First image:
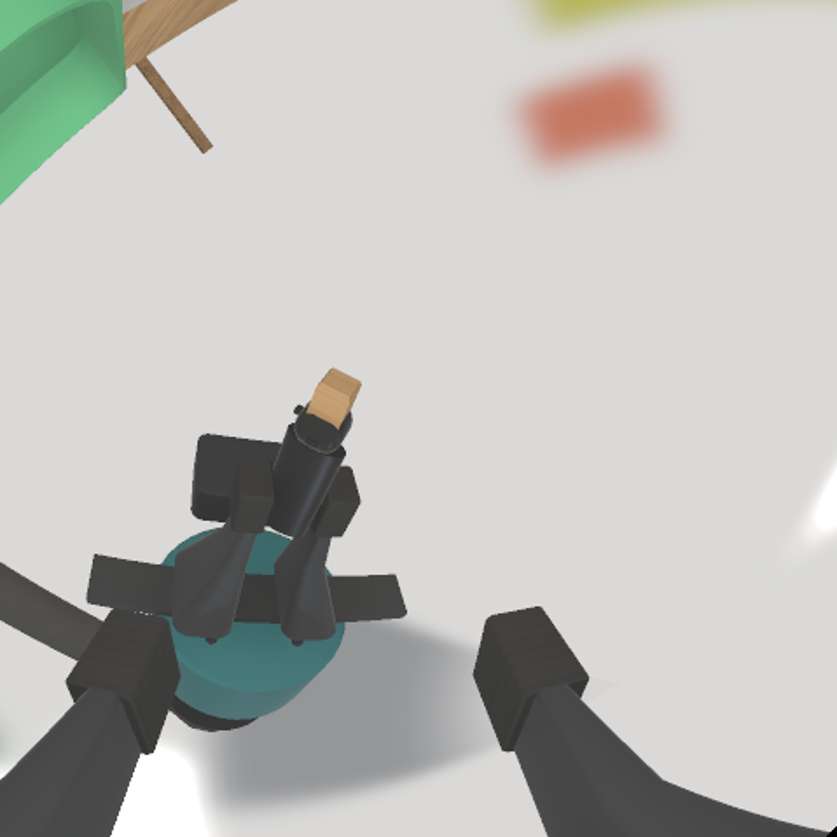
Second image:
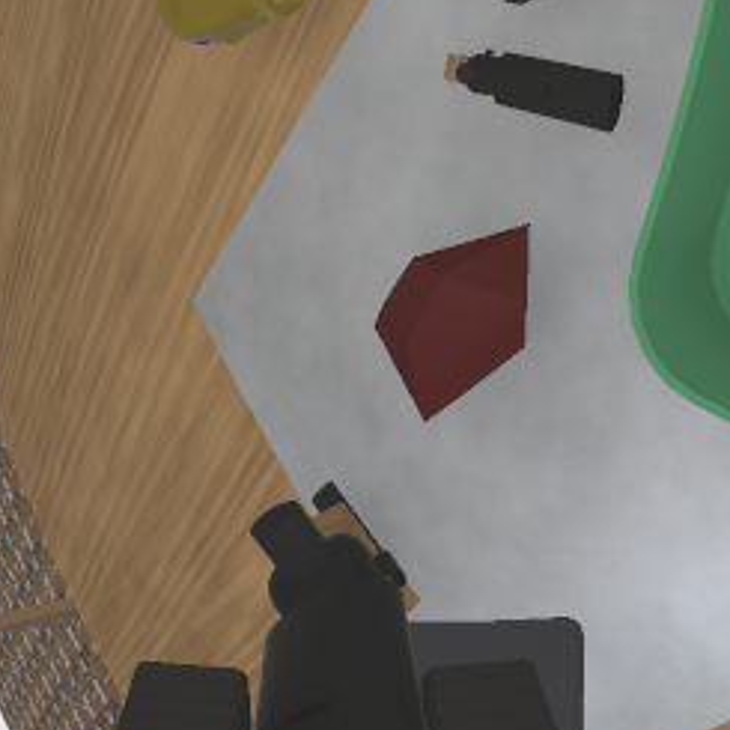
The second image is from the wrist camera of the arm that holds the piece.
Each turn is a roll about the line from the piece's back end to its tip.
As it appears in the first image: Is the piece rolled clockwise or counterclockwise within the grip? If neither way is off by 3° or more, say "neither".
Clockwise
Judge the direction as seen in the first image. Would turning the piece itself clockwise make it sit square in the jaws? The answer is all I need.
No
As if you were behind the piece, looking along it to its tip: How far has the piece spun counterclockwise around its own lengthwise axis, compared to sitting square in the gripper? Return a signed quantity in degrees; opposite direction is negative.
32
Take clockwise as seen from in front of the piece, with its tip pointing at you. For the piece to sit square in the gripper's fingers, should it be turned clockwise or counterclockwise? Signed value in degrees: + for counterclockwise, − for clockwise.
32
